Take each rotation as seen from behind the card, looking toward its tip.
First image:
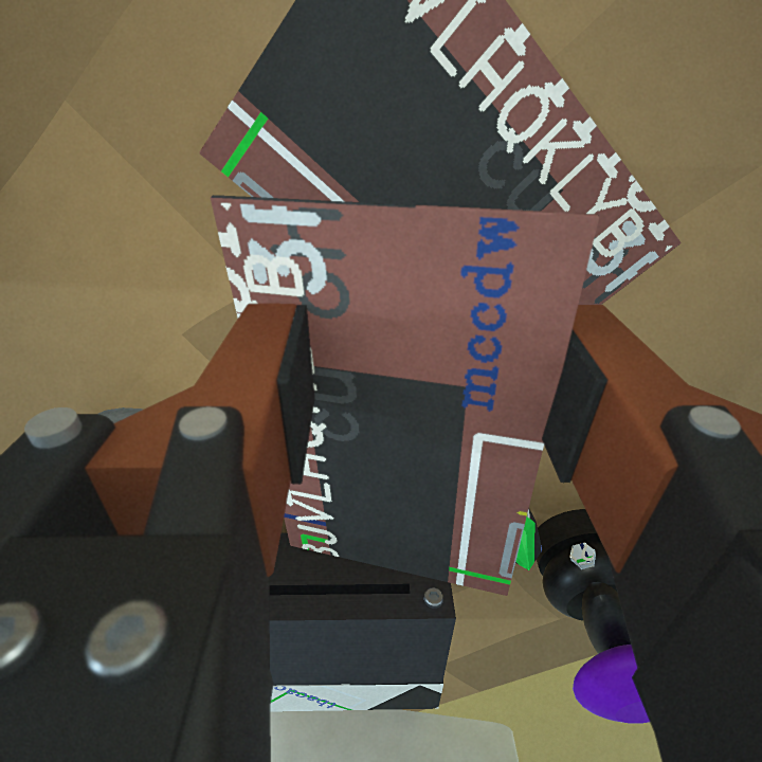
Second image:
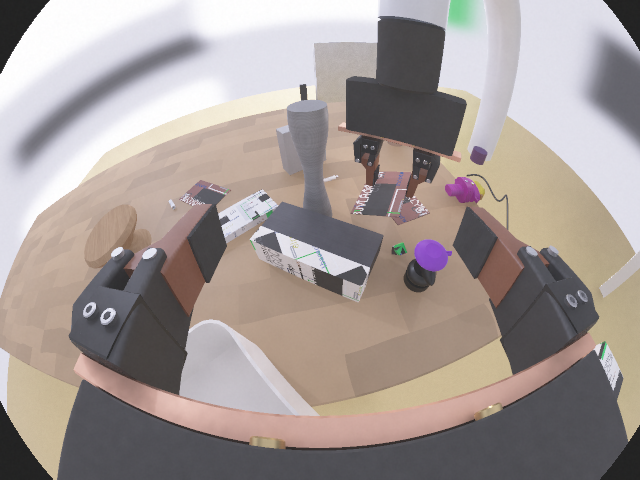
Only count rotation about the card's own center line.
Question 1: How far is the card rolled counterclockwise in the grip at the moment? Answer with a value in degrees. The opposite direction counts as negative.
-16

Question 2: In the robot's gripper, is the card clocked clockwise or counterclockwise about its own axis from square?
clockwise
